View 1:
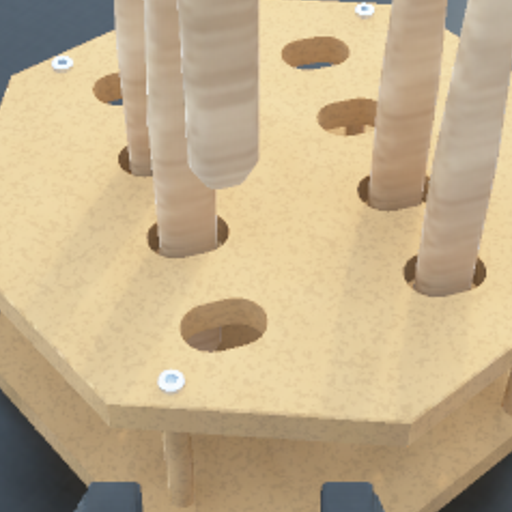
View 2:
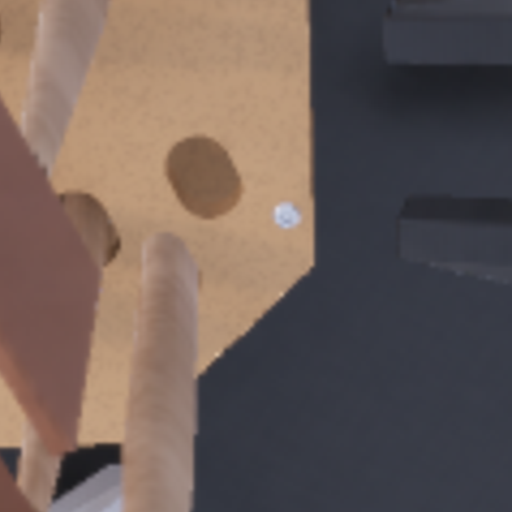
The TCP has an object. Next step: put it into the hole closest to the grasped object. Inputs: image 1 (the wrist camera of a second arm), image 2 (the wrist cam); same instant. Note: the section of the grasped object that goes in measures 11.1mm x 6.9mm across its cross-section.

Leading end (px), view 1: (224, 179)
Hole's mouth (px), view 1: (223, 324)
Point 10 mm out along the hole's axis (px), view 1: (222, 285)
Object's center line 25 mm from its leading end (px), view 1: (220, 43)
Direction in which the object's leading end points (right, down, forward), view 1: [-0.02, 0.64, 0.77]
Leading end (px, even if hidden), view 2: (171, 252)
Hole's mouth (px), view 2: (203, 177)
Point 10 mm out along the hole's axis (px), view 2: (202, 201)
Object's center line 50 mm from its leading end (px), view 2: (161, 419)
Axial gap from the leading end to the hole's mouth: 29.5 mm
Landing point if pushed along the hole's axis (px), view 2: (177, 176)
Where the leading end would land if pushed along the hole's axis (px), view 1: (228, 305)
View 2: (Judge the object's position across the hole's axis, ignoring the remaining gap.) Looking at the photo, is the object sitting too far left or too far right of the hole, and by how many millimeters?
Too far left, 4.5 mm
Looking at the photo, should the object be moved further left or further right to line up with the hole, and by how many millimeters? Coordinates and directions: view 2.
Further right, 4.5 mm
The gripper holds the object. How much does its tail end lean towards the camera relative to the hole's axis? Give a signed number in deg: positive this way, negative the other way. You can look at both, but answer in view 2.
0
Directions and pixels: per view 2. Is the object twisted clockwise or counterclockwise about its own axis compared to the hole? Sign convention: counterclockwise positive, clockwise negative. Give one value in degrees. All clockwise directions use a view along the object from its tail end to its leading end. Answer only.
0
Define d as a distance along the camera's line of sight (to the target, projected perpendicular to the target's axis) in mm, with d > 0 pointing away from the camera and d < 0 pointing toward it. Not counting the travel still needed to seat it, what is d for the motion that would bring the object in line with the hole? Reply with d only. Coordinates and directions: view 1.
-4.4
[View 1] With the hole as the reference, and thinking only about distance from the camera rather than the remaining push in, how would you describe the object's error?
Further from the camera than the target
